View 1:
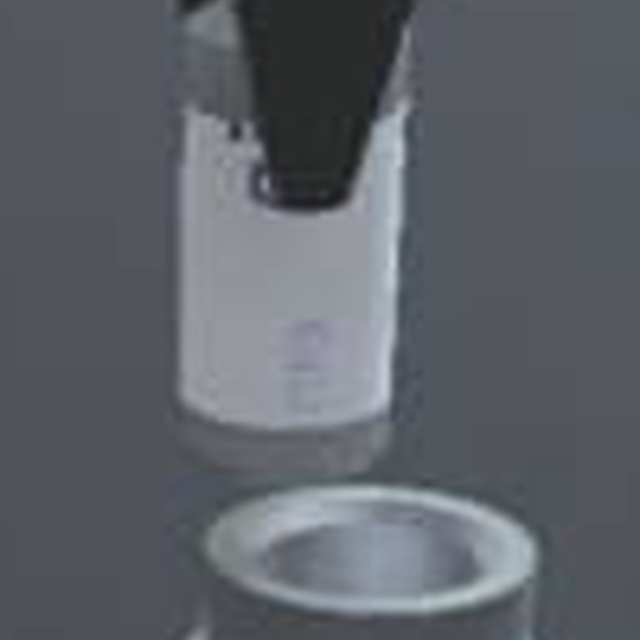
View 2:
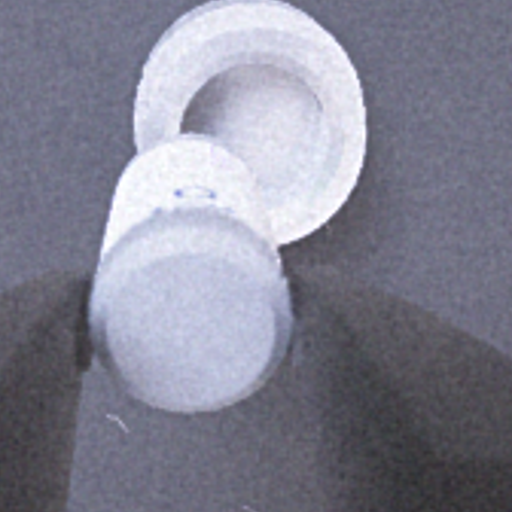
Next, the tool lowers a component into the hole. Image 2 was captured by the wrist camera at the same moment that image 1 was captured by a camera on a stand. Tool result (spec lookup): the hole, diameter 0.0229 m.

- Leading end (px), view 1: (281, 455)
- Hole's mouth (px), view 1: (369, 546)
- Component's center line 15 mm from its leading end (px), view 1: (286, 314)
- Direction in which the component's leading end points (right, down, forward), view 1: [0.00, 0.89, 0.47]
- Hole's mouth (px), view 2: (254, 143)
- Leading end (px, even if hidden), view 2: (188, 202)
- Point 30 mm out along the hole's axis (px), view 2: (271, 202)
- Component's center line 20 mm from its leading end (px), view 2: (189, 248)
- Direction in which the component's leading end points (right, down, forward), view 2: [-0.02, -0.41, 0.91]
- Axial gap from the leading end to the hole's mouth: 6.5 mm
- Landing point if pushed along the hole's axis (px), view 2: (188, 189)
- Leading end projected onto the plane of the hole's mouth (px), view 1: (279, 514)

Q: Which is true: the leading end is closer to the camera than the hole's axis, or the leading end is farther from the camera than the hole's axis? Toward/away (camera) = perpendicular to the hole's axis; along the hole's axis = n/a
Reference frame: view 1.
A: Farther

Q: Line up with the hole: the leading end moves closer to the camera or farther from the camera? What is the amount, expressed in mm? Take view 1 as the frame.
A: 7.7 mm closer

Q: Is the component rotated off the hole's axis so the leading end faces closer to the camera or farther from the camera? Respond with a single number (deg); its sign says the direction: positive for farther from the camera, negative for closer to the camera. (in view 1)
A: 0

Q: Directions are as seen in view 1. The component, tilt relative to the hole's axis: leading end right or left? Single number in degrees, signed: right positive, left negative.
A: 0
